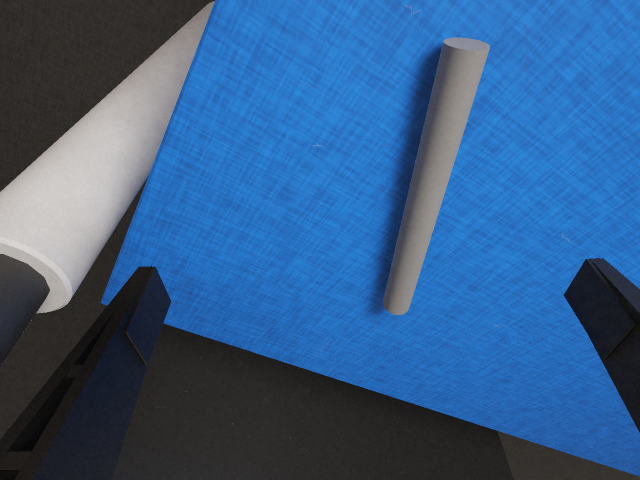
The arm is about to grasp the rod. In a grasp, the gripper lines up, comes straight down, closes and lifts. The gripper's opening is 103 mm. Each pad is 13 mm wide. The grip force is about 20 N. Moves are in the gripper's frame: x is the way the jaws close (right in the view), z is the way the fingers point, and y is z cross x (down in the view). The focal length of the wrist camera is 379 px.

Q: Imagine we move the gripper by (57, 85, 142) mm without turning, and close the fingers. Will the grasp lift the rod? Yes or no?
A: Yes

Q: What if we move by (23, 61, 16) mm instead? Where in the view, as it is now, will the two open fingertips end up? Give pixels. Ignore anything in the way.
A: (282, 355) and (548, 352)

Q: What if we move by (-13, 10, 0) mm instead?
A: (126, 309) and (508, 303)
